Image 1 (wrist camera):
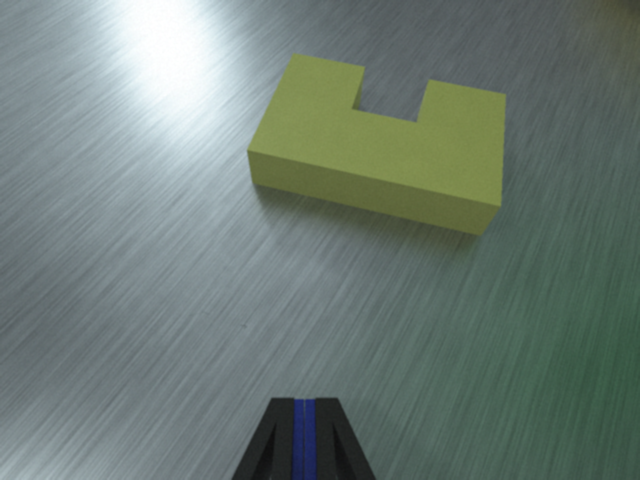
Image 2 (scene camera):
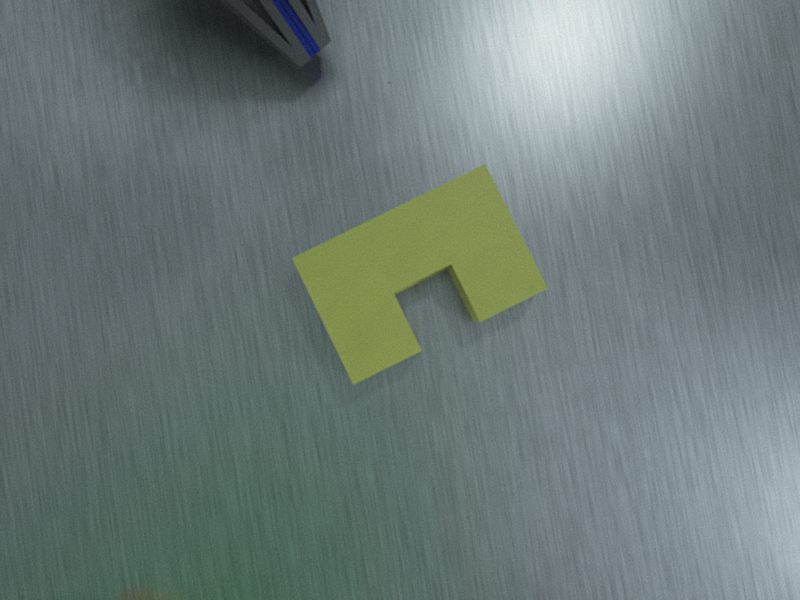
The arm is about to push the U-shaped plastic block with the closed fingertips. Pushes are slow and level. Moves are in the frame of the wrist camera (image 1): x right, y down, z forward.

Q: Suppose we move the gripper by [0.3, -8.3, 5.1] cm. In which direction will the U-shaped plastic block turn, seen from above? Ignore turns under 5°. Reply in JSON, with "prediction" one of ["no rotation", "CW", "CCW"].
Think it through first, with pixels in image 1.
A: The push goes from [304, 413] to [317, 98].
In image 1, it goes mostly up.
The center of mass is at [379, 142].
The push's line passes left of the center of mass.
Pushing up, left of the center of mass, turns it clockwise.
Answer: {"prediction": "CW"}
